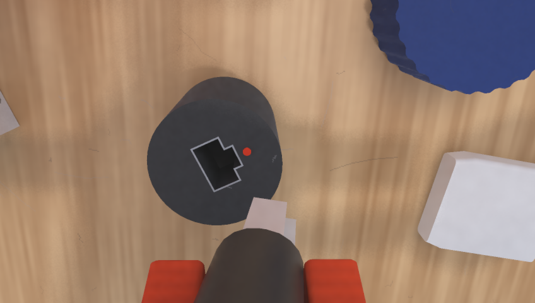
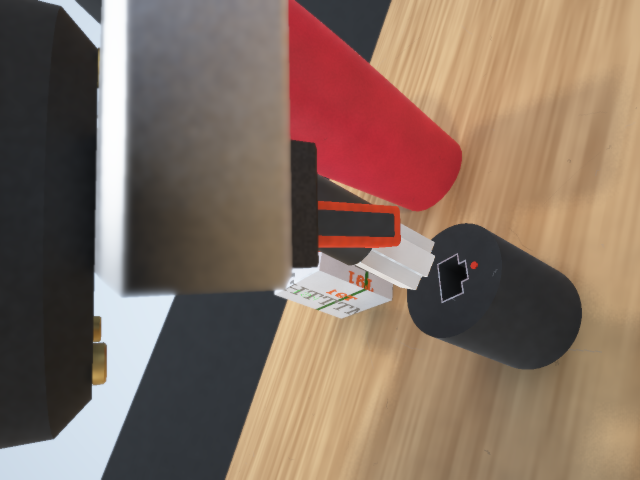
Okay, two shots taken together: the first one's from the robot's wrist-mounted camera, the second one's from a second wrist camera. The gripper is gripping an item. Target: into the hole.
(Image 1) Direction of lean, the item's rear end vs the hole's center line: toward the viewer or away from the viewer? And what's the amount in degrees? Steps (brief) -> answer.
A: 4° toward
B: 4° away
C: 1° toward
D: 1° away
If it were straight, the item would be seen about 30° from end-on
It's seen about 26° from end-on
Its rear end leans 30 - 26 = 4° toward the viewer, so its tip points away from the viewer
So: A
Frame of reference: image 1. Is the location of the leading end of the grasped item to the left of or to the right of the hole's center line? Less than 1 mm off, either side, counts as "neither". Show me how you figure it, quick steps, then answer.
Tip at (266, 226), hole at (216, 165)
Gap along the axis ≈ 22.0 mm
Pushed straight in, it lands at (264, 181)
Its miss has a component of 49.5 px to the right
Scale that way ≈ 4.01 px/mm
Offset = 49.5 / 4.01 = 12.3 mm
So: Right
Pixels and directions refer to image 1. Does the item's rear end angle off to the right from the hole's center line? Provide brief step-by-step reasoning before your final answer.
Tip at (266, 226)
20 mm back along its center line: (254, 284)
If it were straight, that would be at (270, 293)
The difference has a component of 16.9 px to the left
At about 6.63 px/mm, that's 16.9 / 6.63 = 2.5 mm
Its rear end leans asin(2.5 / 20) = 7° that way, so its tip points to the right
So: No
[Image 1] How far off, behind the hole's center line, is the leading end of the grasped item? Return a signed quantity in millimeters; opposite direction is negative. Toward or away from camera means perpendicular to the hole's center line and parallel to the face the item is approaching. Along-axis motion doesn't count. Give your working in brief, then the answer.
Image 1: tip at (266, 226), hole at (216, 165)
Image 2: tip at (417, 265), hole at (449, 277)
Let g be the gap along the axis, d the offset away from image 1's camera, and s the offset to the right in image 1
s ≈ 12.3 mm
In image 1 it looks 9.4 mm out along the axis: 0.37 g + 0.91 d - 0.16 s = 9.4
In image 2 it looks 7.4 mm out along the axis: 0.73 g - 0.15 d - 0.66 s = 7.4
Solving: g = 22.0 mm, d = 3.6 mm
So: +3.6
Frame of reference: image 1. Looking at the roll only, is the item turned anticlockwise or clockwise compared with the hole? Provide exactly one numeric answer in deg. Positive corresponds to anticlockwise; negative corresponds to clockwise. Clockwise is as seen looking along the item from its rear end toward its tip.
-31
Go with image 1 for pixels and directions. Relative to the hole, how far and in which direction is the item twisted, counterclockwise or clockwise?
It's twisted 31° clockwise.
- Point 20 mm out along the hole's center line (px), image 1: (206, 201)
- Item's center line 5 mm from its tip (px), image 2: (400, 256)
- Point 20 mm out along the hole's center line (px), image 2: (396, 252)
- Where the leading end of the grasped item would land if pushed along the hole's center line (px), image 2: (481, 295)
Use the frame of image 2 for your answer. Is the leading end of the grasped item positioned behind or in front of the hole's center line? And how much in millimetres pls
12.8 mm in front
